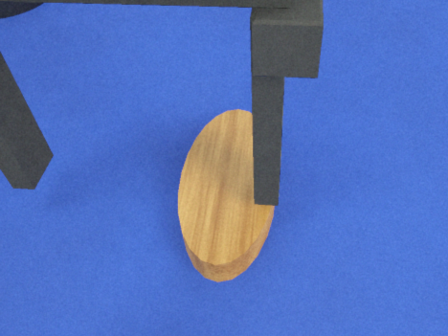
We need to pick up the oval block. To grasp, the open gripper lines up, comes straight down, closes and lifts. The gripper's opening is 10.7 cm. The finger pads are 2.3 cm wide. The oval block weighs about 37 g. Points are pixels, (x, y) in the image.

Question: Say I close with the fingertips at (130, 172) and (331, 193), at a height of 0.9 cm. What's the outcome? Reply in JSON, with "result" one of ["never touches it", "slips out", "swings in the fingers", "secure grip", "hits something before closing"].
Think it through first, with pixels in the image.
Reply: Way in: clear.
The fingers overlap it by 0.7 cm from their tips.
Width at the pads: 4.8 cm
Once gripped, the pads press on it head-on.
Weight: about 37 g
Center of mass: (229, 184), 0.0 cm horizontally from the middle of where it's gripped
The pads can hold that.
Answer: {"result": "secure grip"}
